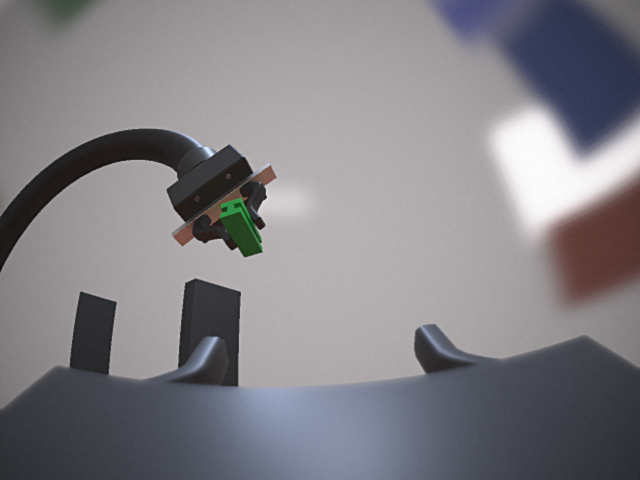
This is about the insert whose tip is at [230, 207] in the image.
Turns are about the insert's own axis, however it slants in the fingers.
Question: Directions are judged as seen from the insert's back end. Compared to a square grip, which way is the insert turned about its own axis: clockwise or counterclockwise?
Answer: counterclockwise
